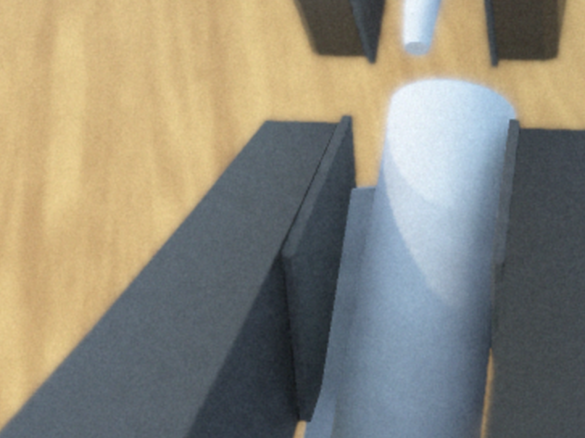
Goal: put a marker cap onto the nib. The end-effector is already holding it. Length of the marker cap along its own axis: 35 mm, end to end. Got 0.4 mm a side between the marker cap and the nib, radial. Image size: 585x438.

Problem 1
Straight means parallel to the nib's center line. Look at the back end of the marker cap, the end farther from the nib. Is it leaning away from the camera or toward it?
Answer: Away
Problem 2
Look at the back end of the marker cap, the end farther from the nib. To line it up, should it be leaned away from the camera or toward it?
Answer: Toward it
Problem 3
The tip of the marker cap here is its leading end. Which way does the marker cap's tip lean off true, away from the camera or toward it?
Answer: Toward
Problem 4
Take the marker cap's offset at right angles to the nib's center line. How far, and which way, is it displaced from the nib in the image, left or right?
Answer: 4 mm right
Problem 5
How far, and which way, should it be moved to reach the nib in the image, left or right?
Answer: 4 mm left
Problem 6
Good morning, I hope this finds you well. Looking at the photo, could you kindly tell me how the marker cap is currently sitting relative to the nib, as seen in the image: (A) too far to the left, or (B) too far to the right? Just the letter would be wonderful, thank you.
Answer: B
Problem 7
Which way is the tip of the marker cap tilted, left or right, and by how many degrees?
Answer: Right, 2 degrees
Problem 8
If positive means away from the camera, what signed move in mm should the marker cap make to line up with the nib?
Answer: +2 mm
